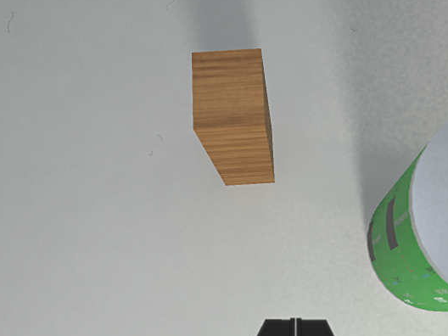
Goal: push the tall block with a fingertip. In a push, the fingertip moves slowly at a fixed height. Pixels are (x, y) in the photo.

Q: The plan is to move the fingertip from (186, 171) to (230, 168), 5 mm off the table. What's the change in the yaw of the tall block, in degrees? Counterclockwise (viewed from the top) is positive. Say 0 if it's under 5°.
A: 28
